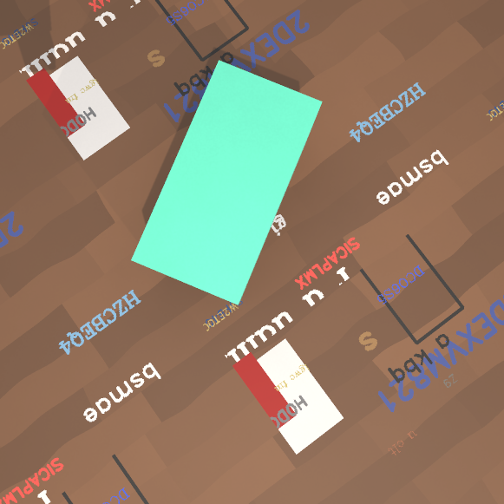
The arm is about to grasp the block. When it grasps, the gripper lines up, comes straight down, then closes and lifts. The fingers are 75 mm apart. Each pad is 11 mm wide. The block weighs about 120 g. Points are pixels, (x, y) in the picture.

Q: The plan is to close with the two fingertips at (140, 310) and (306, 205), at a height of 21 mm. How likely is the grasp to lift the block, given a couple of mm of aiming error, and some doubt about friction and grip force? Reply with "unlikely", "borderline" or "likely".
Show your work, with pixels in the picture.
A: Way in: clear.
The fingers overlap it by 24 mm from their tips.
They meet a corner or a slope.
That's too steep for friction to hold.
Answer: unlikely
